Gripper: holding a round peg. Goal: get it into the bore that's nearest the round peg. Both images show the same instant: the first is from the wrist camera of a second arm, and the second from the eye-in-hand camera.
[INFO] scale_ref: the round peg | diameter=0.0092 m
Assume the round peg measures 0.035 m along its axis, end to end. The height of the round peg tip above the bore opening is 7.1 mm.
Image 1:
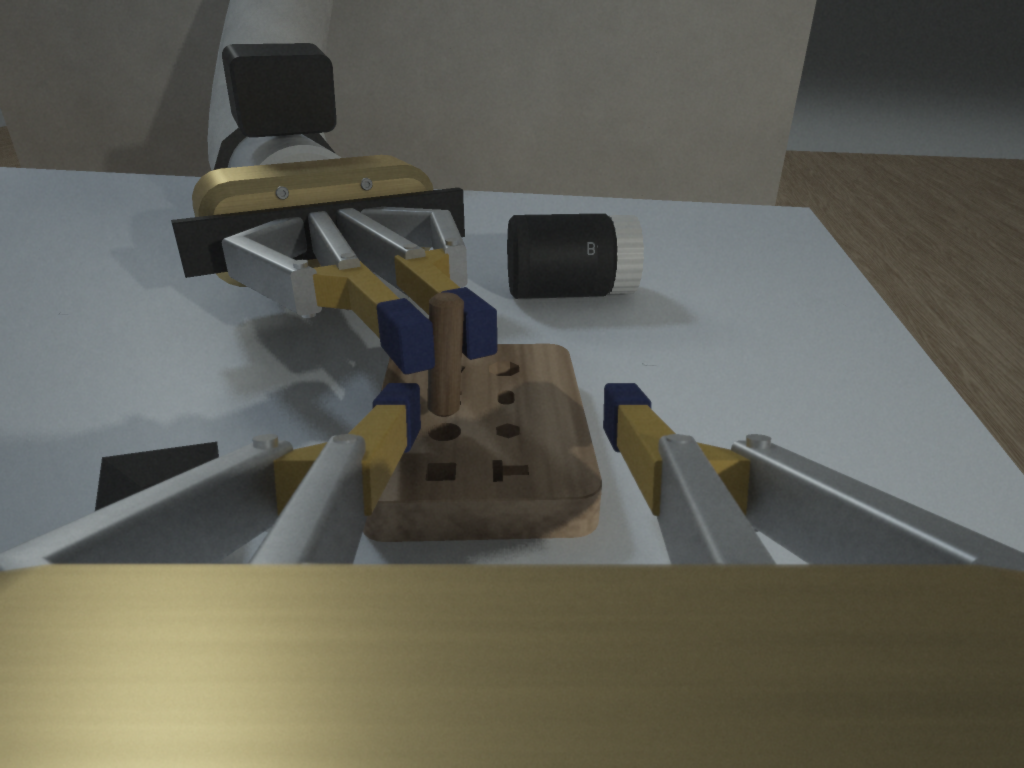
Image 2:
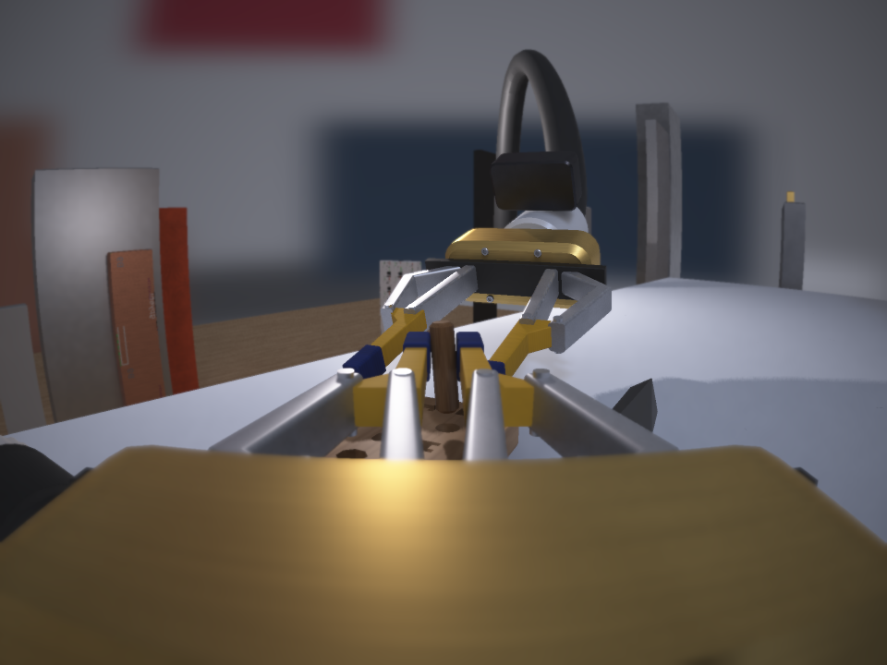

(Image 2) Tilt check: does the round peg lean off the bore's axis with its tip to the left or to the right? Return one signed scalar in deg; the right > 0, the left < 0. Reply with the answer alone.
4.0

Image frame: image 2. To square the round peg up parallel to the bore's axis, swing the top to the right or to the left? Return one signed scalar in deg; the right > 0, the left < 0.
4.0
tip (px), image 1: (443, 411)
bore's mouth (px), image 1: (444, 431)
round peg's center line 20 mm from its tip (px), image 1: (445, 347)
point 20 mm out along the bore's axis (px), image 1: (441, 371)
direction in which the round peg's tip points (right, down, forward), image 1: [-0.07, 0.88, 0.47]
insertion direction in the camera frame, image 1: [-0.01, 0.87, 0.50]
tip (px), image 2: (447, 410)
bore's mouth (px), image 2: (447, 427)
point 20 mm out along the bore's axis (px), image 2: (447, 378)
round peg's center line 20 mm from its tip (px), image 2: (444, 360)
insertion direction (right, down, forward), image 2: [0.00, 0.98, 0.19]
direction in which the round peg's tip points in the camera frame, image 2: [0.07, 0.98, 0.18]
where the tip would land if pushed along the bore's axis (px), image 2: (447, 427)
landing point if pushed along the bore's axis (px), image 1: (444, 431)
